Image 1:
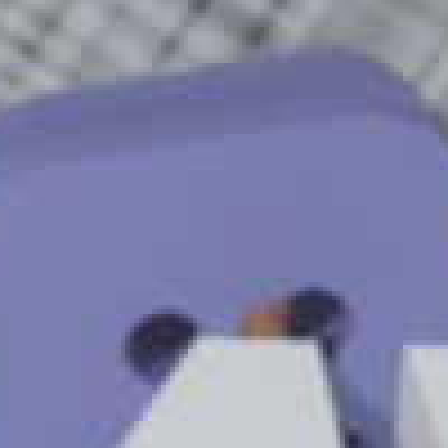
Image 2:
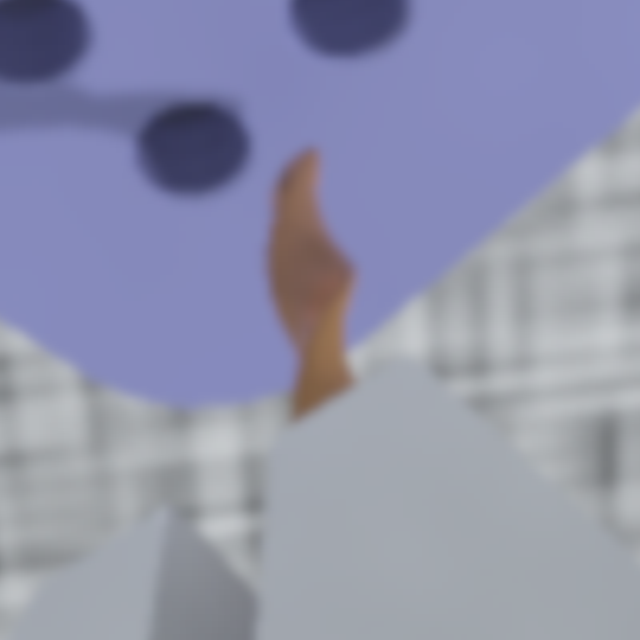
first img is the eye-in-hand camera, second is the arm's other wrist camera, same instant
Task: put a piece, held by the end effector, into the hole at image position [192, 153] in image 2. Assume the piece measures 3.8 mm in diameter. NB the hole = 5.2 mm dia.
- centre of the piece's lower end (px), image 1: (264, 313)
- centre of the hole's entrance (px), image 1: (313, 328)
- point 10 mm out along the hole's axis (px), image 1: (334, 390)
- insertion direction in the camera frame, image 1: [0.01, -0.19, 0.98]
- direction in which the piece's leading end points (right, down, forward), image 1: [-0.03, -0.22, 0.98]
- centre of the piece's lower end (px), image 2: (295, 180)
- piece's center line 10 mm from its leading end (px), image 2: (322, 334)
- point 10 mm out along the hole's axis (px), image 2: (222, 300)
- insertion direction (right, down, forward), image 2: [-0.05, -0.52, 0.85]
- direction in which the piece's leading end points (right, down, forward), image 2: [0.00, -0.53, 0.85]
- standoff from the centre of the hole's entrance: 2.9 mm
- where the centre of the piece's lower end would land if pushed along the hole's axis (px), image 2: (285, 139)
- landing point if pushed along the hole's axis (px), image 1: (259, 296)
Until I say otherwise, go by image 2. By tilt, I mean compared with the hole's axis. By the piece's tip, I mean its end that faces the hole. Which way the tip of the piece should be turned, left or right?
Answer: It should be turned to the left.
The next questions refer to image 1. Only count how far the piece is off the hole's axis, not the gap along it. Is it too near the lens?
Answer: Yes
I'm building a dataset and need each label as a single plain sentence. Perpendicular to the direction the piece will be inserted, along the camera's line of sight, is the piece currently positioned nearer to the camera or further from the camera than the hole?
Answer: It is positioned nearer to the camera.
